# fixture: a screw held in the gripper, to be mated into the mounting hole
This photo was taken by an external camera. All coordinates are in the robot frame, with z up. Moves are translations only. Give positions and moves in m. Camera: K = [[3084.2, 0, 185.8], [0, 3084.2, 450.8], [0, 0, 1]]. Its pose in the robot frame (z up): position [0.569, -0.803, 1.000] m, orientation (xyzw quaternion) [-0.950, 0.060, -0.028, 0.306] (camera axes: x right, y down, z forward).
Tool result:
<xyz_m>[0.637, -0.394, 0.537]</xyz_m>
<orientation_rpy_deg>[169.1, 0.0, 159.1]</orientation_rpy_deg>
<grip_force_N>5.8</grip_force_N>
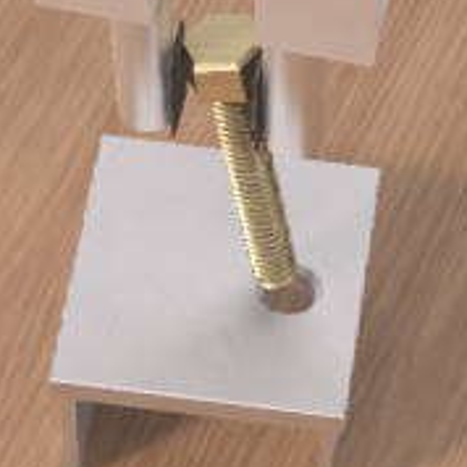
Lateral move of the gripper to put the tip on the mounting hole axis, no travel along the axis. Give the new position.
[0.640, -0.396, 0.537]
